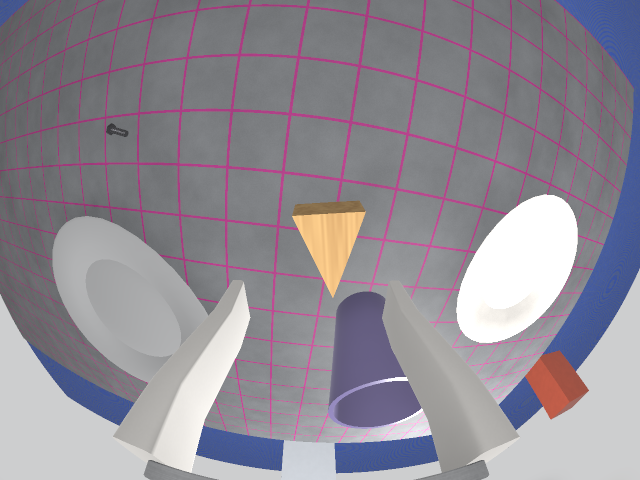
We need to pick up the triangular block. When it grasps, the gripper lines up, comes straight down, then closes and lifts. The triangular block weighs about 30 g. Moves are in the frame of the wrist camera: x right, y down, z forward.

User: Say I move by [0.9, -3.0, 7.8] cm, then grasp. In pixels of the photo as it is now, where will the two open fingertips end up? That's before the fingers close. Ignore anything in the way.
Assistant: [286, 238] and [371, 238]

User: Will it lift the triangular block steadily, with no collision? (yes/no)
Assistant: yes

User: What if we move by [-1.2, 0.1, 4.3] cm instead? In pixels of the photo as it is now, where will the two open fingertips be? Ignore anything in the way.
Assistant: [247, 286] and [349, 288]
